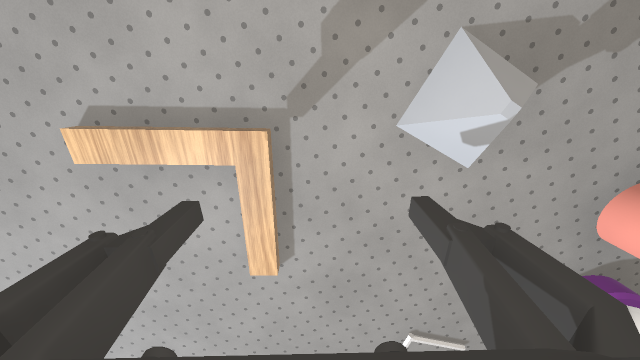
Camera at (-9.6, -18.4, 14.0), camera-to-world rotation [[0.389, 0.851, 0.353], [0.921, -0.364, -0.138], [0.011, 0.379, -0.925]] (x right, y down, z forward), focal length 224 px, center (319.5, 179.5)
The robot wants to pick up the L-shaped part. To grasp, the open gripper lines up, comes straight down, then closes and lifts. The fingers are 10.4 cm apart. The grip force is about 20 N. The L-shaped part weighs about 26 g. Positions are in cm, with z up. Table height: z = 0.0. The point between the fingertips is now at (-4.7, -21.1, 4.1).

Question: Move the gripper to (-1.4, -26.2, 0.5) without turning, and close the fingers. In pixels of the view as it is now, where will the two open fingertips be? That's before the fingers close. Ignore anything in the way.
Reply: (191, 246) and (333, 243)

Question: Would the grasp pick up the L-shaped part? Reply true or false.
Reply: true

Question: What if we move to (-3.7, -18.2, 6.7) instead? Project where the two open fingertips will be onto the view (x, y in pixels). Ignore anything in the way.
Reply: (246, 239) and (512, 233)

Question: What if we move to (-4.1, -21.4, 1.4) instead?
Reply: (223, 198) and (390, 195)

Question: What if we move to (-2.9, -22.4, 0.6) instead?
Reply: (226, 212) and (378, 209)

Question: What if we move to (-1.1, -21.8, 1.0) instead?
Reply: (244, 233) and (395, 229)
